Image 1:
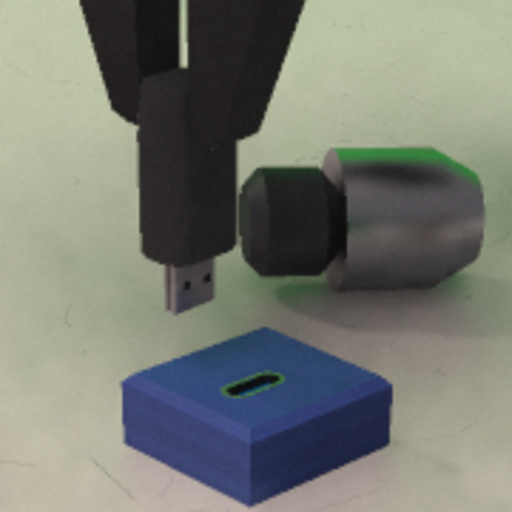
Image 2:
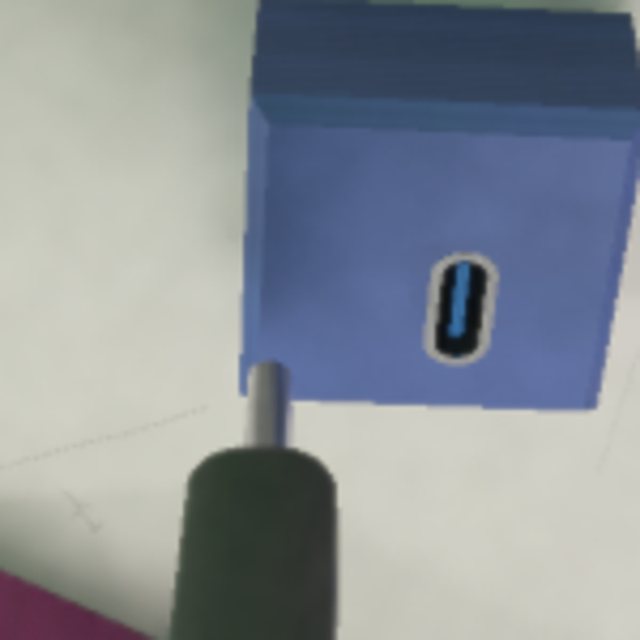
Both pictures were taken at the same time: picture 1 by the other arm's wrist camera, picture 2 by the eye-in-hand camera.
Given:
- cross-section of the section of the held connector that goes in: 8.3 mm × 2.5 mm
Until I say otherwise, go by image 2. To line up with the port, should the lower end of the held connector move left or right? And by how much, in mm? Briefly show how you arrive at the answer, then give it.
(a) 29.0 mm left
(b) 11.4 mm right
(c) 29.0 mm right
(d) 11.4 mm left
Tip at [272, 406], port at [460, 309]
Gap along the axis ≈ 7.1 mm
Pushed straight in, it lands at [278, 305]
Its miss has a component of 181.7 px left
Scale that way ≈ 15.97 px/mm
Offset = 181.7 / 15.97 = 11.4 mm
Answer: b

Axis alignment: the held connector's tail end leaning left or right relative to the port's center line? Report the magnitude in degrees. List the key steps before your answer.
Tip at [272, 406]
10 mm back along its center line: [260, 572]
If it were straight, that would be at [261, 572]
The difference has a component of 0.8 px left
At about 18.82 px/mm, that's 0.8 / 18.82 = 0.0 mm
Its tail end leans asin(0.0 / 10) = 0° that way
Answer: 0°

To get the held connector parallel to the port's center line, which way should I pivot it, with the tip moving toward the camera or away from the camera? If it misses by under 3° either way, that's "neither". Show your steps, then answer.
If it were straight, the held connector would be seen about 53° from end-on
It's seen about 53° from end-on
Its tail end leans 53 - 53 = 0°
Answer: neither
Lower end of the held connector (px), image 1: [190, 304]
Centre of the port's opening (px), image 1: [253, 384]
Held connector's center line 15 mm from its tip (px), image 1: [188, 185]
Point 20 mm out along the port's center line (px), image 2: [478, 630]
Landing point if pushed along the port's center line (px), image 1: [190, 357]
